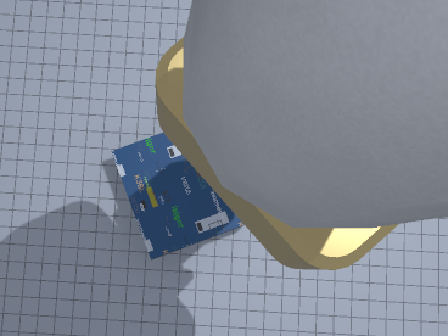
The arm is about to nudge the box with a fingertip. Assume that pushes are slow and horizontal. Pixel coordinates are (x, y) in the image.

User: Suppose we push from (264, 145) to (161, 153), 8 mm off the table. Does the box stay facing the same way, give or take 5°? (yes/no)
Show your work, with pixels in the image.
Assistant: In the image, it goes mostly left.
The center of mass is at (178, 189).
The push's line passes above the center of mass.
Pushing left, above the center of mass, turns it counterclockwise.
Answer: no
